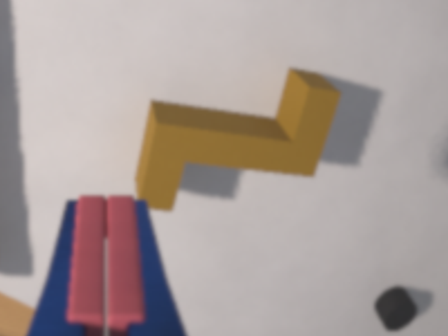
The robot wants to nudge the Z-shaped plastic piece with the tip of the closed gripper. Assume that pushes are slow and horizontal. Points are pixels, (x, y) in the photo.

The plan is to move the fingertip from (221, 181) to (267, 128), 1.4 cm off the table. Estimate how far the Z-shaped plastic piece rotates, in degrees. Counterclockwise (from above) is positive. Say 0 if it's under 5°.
10
